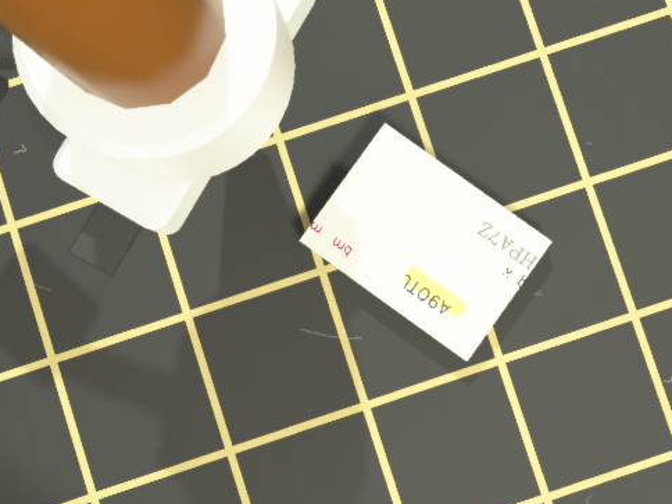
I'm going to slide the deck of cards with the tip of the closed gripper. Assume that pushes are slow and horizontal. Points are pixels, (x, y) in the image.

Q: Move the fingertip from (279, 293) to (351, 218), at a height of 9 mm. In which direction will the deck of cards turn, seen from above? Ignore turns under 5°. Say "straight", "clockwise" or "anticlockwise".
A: clockwise
